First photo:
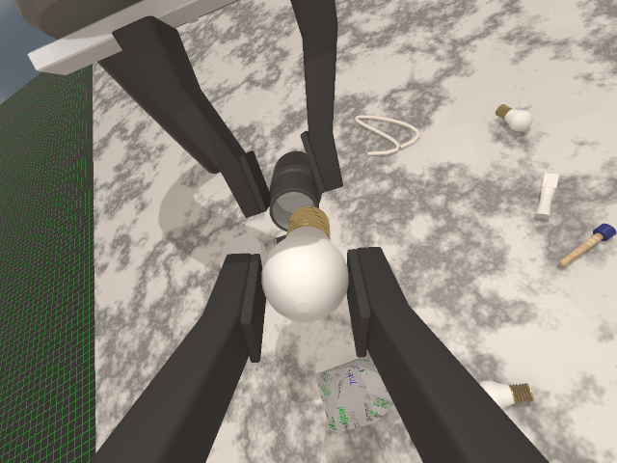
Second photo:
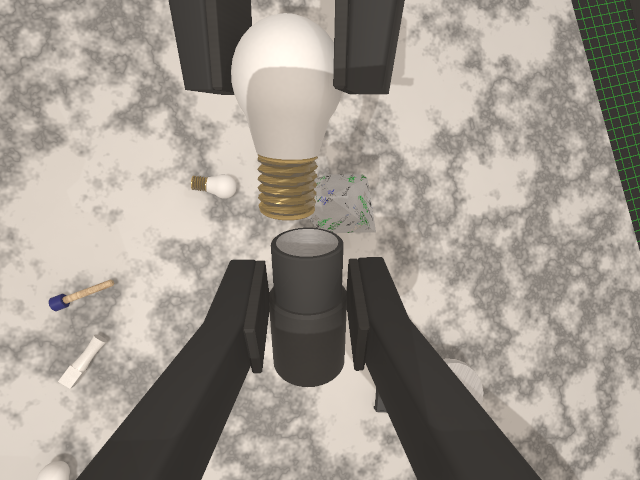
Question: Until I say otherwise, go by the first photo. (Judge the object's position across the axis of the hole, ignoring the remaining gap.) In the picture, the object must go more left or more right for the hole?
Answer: More left

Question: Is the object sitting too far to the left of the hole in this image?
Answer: No

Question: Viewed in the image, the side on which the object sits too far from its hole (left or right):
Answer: Right

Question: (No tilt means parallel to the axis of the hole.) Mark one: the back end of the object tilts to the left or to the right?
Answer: left

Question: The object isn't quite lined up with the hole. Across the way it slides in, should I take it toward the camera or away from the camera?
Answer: toward
